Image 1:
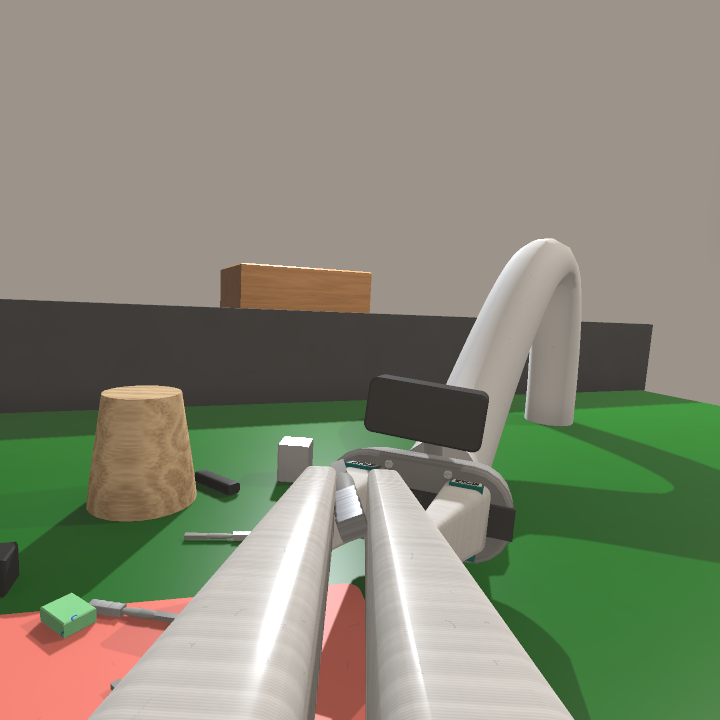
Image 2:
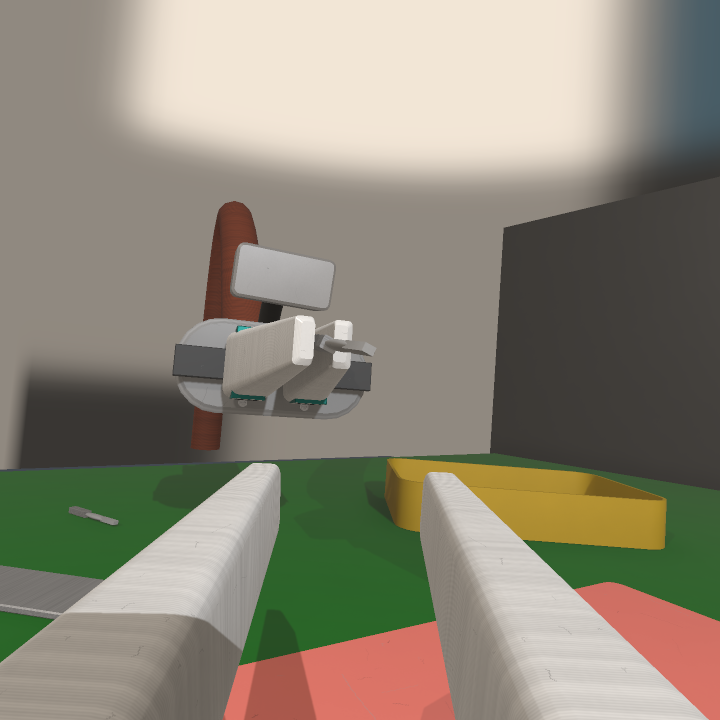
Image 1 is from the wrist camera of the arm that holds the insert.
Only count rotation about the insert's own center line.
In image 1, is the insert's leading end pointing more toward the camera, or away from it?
away
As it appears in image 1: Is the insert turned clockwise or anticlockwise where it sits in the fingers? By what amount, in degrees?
anticlockwise, 21°
